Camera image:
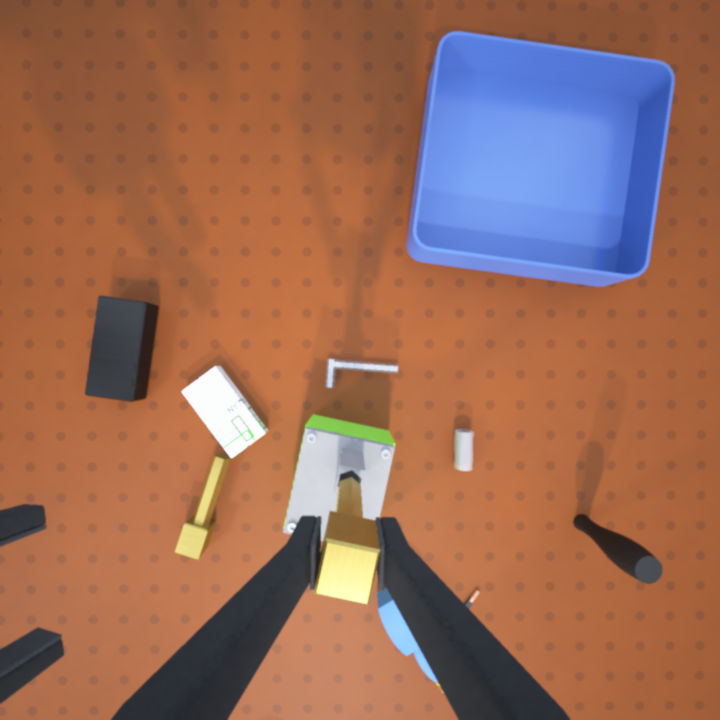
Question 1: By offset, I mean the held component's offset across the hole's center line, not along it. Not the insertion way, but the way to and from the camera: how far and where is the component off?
1.5 mm too far from the camera
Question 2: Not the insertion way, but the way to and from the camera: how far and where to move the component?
1.5 mm closer to the camera
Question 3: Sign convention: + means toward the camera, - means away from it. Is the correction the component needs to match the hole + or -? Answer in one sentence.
The correction is +.
